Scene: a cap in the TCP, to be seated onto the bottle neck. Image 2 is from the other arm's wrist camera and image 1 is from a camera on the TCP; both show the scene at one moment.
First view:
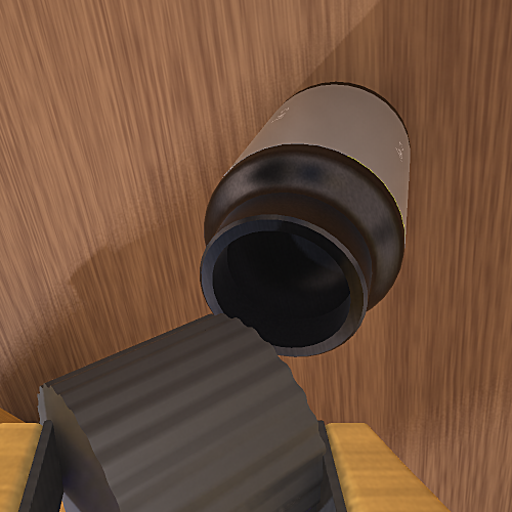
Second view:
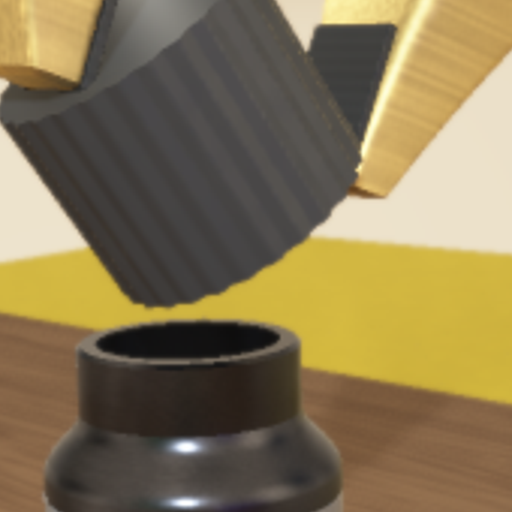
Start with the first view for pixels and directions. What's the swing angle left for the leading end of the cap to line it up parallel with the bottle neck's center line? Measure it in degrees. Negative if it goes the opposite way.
34
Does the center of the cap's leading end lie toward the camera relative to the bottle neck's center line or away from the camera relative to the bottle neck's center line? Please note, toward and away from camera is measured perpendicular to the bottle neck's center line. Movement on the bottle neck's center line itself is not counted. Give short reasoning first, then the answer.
The first view: leading end at (247, 414), bottle neck at (278, 292)
The second view: leading end at (237, 215), bottle neck at (187, 339)
Let g be the gap along the axis, d the offset away from the first view's camera, and s the offset to the right in the first view
s ≈ 2.8 mm
In the first view it looks 22.4 mm out along the axis: 0.61 g + 0.79 d - 0.02 s = 22.4
In the second view it looks 17.0 mm out along the axis: 0.98 g - 0.19 d + 0.08 s = 17.0
Solving: g = 19.7 mm, d = 13.2 mm
So: Away
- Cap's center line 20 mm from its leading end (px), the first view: (151, 469)
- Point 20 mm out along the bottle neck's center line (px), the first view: (251, 360)
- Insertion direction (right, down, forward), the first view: [0.34, -0.47, 0.81]
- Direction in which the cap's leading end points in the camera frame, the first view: [0.81, -0.26, 0.53]
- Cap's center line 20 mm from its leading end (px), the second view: (162, 100)
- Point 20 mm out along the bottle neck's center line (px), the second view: (182, 206)
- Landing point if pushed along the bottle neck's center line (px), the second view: (241, 353)
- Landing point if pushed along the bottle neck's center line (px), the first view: (273, 344)
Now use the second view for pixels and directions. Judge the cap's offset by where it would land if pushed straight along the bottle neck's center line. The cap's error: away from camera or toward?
Toward the camera.
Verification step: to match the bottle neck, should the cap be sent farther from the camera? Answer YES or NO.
YES
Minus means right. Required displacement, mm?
7.8 mm
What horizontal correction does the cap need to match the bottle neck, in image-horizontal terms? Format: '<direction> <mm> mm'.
left 7.8 mm
